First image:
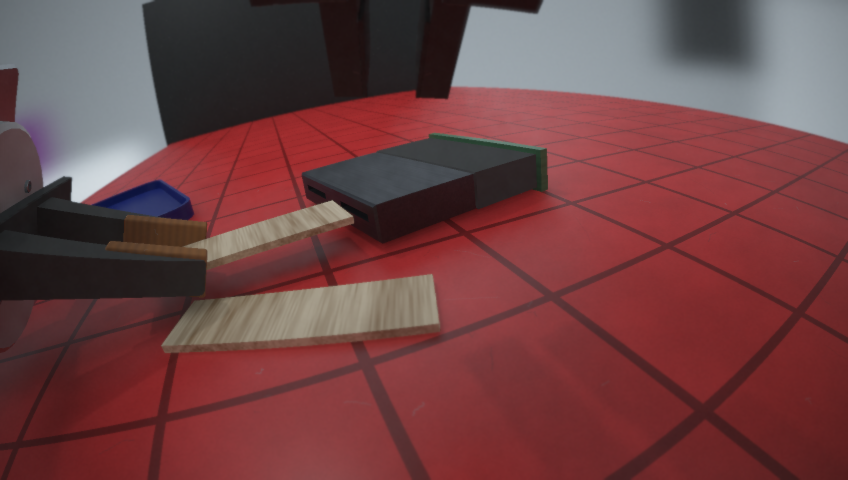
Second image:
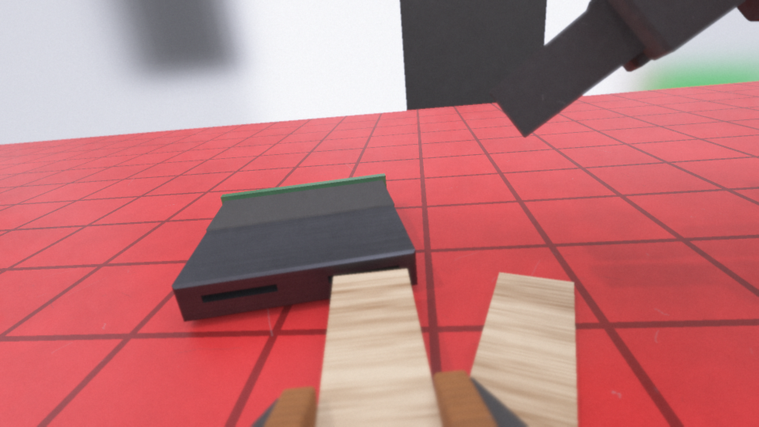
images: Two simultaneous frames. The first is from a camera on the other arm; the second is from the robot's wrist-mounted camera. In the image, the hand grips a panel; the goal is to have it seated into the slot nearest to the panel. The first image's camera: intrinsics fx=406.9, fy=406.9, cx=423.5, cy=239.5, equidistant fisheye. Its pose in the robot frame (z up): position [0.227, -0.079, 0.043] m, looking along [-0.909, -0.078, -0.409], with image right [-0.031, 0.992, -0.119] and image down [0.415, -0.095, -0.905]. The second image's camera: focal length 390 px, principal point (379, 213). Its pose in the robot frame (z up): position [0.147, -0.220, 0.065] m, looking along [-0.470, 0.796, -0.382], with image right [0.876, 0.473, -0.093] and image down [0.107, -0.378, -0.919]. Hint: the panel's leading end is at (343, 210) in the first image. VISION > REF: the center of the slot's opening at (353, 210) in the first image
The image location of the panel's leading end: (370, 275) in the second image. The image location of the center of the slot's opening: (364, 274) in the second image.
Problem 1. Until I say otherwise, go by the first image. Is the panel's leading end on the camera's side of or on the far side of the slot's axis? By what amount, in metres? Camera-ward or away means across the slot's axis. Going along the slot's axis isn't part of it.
Camera's side, 0.003 m
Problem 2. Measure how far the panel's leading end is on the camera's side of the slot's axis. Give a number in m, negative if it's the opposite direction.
0.003
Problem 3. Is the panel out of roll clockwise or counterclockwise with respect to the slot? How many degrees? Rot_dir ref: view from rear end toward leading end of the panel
0.0°
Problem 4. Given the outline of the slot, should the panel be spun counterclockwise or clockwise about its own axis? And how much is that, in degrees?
0.0°
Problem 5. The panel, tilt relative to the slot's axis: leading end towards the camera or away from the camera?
Towards
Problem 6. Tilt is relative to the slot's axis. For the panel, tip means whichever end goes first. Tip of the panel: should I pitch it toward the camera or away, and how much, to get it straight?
Away, 5.0°
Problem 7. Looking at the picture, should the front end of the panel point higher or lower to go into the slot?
higher
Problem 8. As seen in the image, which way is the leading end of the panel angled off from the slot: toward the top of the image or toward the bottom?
bottom
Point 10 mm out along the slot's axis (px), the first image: (330, 218)
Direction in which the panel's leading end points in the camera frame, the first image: [0.87, -0.29, 0.40]
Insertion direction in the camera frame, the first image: [0.82, -0.32, 0.48]
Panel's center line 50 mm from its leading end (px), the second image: (376, 390)
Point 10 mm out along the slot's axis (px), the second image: (367, 289)
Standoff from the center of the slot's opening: 0.005 m
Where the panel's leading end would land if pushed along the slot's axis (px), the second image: (369, 268)
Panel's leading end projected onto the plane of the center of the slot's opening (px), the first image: (354, 207)
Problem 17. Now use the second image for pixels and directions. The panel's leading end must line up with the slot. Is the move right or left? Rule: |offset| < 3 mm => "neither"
neither
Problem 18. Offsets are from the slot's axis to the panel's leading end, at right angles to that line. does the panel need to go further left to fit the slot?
yes
